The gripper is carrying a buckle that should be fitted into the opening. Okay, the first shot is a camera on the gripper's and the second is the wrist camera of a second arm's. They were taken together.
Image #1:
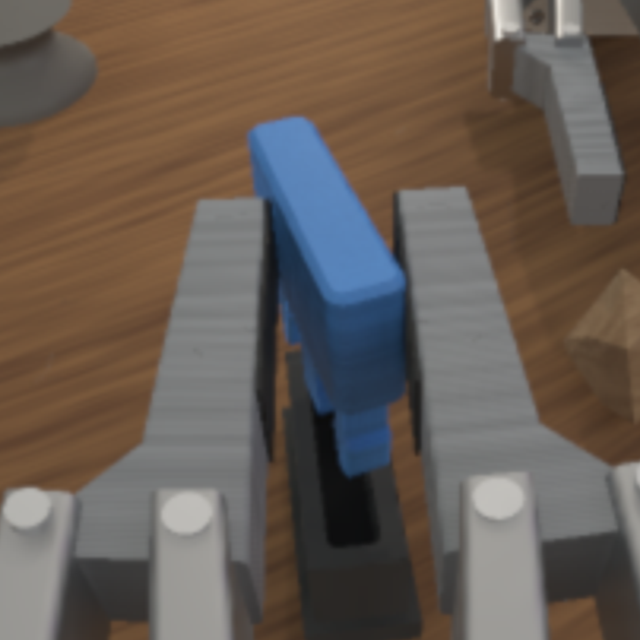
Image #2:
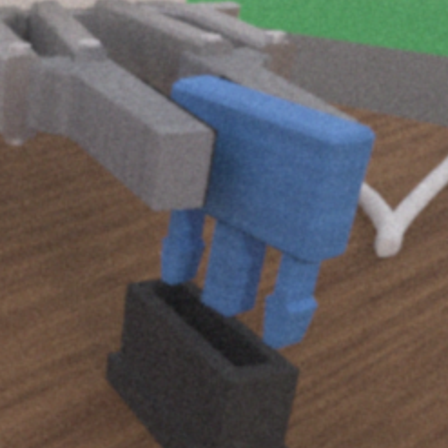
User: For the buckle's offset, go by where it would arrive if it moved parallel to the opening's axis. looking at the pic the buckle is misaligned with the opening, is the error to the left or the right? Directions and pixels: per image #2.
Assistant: to the right
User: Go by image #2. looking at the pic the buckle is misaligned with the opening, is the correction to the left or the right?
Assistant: to the left
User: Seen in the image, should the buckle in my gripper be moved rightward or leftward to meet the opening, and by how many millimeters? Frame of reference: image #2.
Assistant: Leftward, 3.5 mm
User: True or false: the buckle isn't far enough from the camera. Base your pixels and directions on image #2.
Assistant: True
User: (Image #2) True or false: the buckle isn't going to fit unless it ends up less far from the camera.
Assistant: False
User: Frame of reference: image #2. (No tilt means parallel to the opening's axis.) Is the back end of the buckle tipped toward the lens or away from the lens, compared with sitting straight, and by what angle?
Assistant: Toward the lens, 2°
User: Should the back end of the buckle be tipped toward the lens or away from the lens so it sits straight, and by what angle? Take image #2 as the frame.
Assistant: Away from the lens, 2°
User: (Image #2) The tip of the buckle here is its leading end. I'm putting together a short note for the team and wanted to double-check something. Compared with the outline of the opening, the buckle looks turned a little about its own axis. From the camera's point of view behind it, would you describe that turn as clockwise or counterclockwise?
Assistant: Counterclockwise
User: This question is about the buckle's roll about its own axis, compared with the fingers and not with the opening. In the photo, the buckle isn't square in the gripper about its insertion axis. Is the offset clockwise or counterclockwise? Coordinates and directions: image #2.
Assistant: Counterclockwise
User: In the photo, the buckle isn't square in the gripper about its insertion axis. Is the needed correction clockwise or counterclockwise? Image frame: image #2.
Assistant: Clockwise
